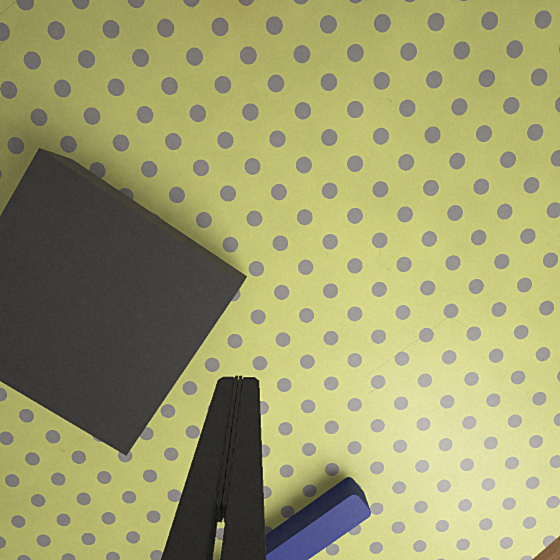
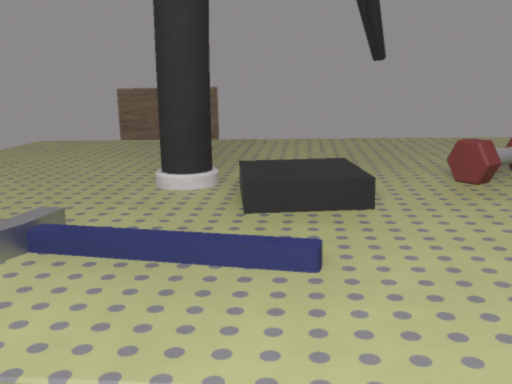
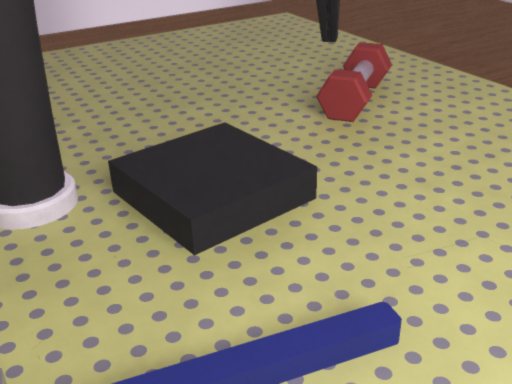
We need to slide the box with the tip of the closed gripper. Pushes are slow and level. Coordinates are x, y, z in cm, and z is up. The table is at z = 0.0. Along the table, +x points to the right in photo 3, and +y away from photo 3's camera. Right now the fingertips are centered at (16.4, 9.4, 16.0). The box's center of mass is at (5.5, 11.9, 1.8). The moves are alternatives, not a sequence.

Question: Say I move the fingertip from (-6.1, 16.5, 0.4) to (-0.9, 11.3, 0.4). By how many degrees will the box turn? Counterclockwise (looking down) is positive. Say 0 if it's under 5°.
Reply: 20

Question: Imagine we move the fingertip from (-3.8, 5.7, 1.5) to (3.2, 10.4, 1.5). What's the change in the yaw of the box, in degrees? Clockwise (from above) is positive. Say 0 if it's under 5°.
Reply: 0

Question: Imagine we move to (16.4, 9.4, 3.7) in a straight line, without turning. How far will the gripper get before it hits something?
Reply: All the way

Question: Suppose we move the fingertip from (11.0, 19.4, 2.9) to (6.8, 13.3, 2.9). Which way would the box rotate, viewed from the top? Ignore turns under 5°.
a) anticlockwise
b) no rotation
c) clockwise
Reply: b

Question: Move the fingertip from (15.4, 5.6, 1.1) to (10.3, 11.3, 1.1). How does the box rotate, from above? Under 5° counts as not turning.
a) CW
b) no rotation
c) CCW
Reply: c

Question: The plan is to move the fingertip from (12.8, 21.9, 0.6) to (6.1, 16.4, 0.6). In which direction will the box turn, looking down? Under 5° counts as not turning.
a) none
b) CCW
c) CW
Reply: b

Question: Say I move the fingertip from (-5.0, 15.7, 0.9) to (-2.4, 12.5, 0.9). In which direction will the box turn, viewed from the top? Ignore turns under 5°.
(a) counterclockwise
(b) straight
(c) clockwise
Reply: a

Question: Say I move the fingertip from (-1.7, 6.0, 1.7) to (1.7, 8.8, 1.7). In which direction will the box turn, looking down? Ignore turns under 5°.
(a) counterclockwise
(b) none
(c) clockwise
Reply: b

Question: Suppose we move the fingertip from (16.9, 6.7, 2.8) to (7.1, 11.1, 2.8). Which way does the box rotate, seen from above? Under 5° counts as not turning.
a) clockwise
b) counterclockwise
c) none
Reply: c

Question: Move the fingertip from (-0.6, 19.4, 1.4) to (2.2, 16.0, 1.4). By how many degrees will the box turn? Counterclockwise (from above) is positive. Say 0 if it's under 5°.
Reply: 0
